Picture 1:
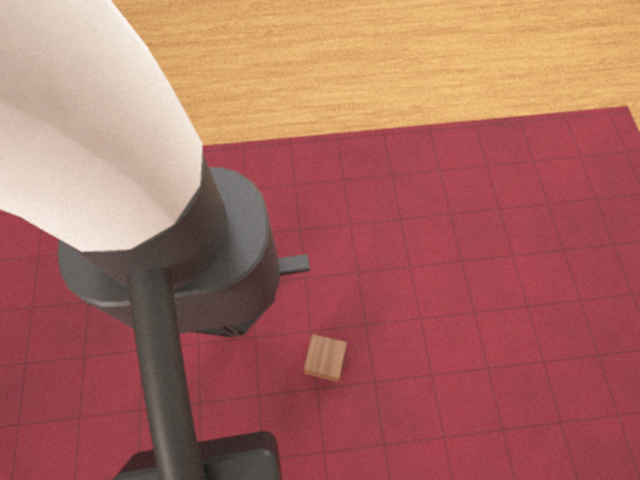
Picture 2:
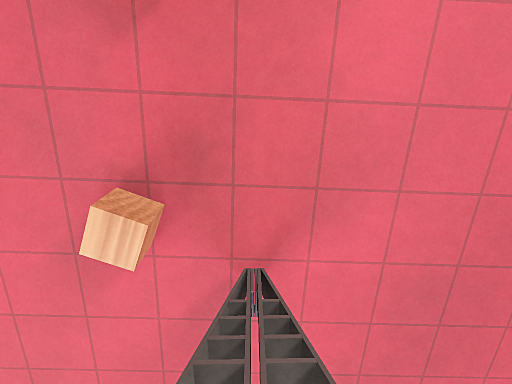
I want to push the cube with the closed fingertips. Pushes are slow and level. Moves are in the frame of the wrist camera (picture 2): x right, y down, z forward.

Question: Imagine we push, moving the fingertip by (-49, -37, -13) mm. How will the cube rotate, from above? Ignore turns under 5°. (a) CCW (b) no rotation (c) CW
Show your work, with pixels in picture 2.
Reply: The push goes from (254, 280) to (153, 213).
In picture 2, it goes mostly left.
The center of mass is at (124, 227). Projected to the push's height, it's at (129, 223).
The push's line passes above the center of mass.
Pushing left, above the center of mass, turns it counterclockwise.
Answer: a
